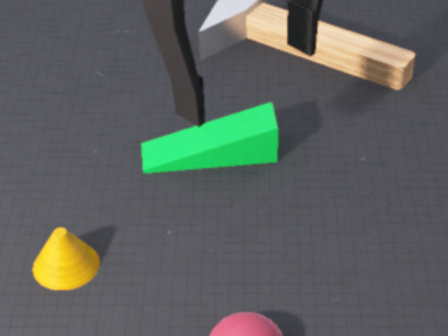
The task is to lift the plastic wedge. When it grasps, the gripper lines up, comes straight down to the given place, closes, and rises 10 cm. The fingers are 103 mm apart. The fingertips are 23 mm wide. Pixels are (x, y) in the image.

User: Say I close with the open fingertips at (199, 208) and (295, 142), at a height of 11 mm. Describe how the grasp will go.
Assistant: It slips out as the fingers close.
